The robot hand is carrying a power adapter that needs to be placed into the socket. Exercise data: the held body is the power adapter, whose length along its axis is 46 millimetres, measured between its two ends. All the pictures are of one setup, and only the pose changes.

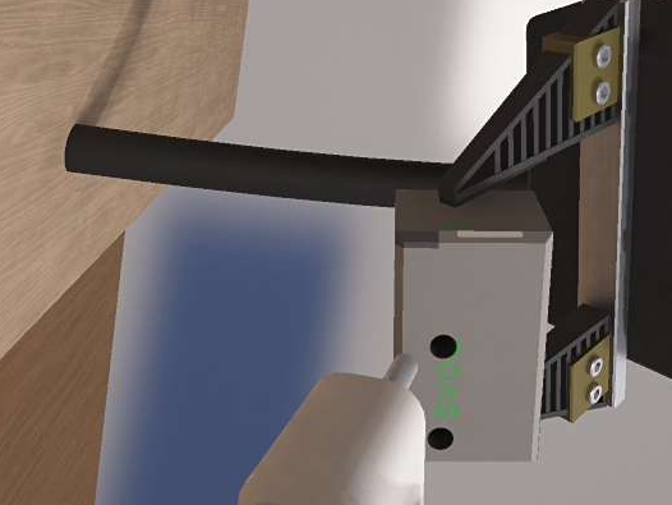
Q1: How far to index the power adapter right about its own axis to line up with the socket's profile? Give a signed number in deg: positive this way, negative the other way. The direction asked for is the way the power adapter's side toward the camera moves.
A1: 0.0
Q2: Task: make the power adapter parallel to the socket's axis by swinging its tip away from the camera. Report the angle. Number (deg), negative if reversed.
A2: -3.0

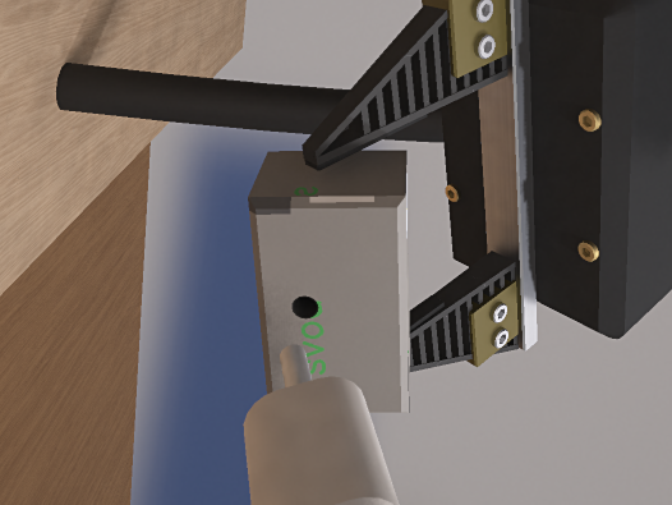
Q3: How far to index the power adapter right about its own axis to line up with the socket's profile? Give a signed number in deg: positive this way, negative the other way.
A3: 6.6
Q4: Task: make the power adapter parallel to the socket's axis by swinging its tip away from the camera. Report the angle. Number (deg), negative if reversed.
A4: -4.8

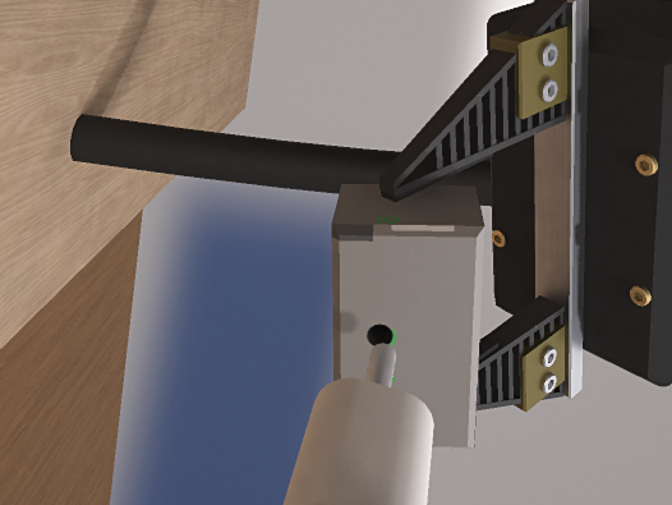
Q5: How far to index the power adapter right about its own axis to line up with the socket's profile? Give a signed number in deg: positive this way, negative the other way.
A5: -14.9
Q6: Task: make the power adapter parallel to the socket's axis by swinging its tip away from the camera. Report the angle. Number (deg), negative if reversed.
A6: 3.3

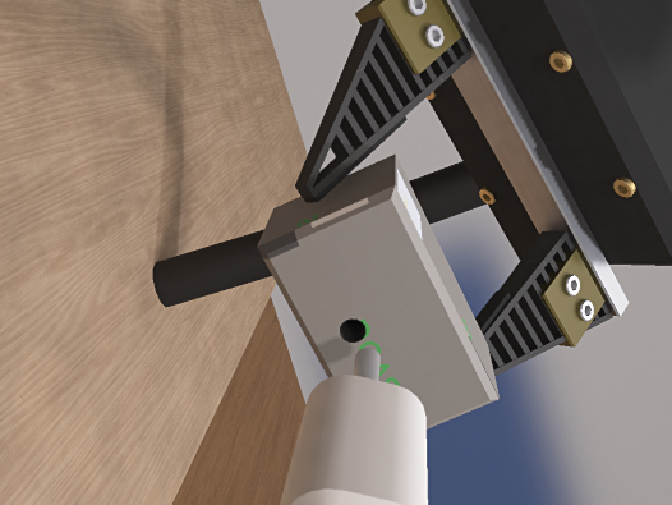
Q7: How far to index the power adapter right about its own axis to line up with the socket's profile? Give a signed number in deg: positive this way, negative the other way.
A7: -39.6
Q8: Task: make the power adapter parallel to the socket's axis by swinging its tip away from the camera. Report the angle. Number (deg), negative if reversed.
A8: 2.3

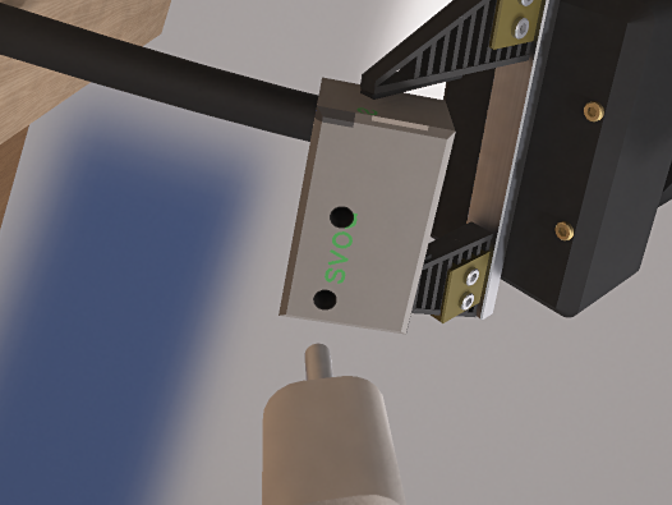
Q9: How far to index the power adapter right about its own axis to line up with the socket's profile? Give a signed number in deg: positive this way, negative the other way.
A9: 12.4
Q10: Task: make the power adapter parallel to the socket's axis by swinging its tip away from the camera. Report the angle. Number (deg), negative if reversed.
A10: -1.5

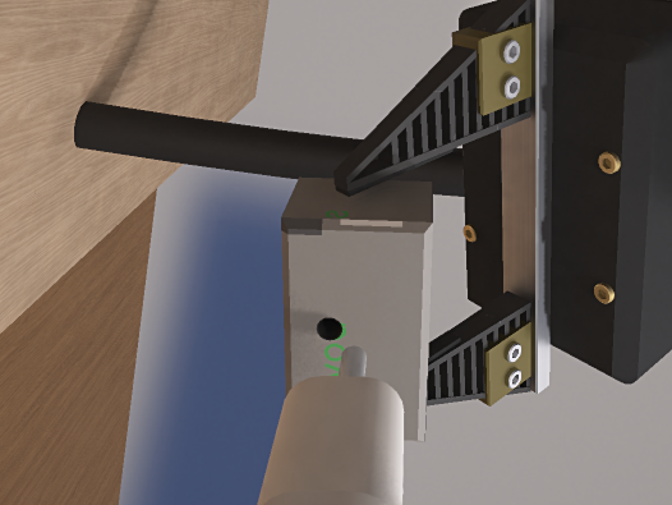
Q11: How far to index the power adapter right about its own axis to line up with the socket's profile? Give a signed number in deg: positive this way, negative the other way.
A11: 0.5
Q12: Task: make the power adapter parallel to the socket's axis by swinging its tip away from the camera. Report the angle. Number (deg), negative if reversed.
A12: -1.3

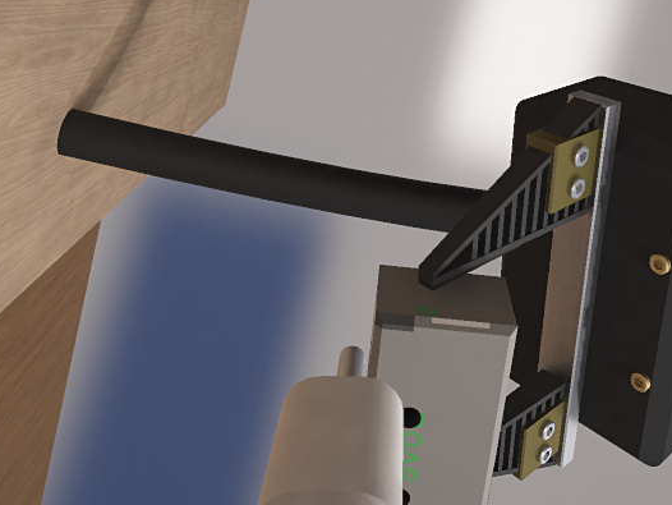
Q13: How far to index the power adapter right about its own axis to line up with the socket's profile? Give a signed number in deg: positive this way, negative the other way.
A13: 5.6
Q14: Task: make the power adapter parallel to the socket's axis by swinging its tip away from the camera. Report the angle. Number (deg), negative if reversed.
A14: 0.0

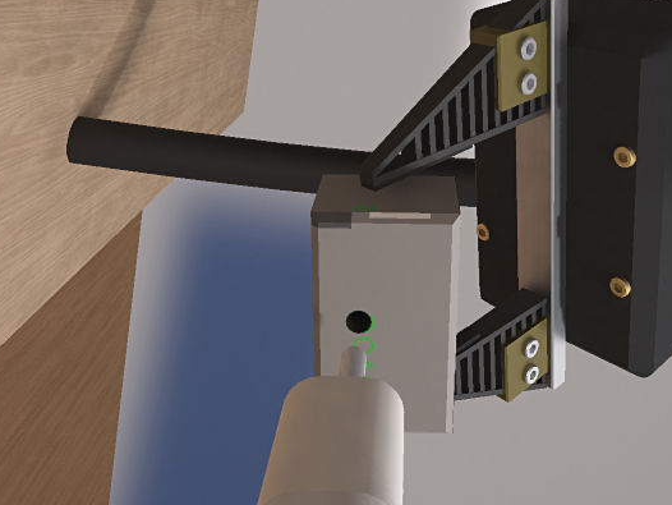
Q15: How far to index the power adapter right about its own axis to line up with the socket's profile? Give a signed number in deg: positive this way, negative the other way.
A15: 0.0
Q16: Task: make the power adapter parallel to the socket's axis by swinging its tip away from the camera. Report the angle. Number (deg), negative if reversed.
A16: 0.0
